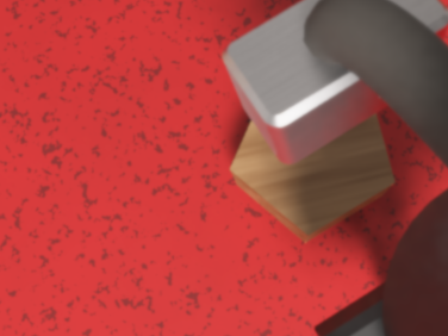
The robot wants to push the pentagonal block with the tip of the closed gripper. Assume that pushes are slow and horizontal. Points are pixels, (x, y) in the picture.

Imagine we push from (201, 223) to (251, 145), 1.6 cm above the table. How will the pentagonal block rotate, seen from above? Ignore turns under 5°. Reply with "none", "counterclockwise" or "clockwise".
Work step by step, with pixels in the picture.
In the picture, it goes mostly up.
The center of mass is at (312, 159).
The push's line passes left of the center of mass.
Pushing up, left of the center of mass, turns it clockwise.
Answer: clockwise
